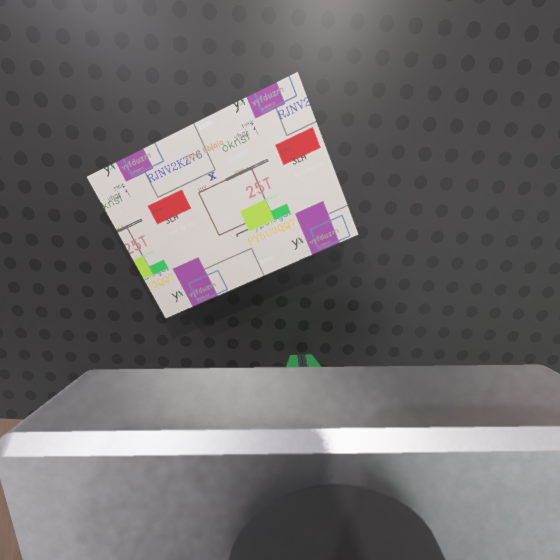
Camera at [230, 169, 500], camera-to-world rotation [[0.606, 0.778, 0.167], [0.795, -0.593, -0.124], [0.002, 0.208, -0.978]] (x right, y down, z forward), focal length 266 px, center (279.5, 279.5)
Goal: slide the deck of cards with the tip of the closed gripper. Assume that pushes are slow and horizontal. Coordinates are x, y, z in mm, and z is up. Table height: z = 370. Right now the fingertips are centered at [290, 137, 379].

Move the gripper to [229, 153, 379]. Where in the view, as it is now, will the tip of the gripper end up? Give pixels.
[249, 244]

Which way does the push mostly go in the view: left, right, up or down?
up

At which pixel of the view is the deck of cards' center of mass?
[229, 207]

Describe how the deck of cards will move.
It slides along with almost no turn.
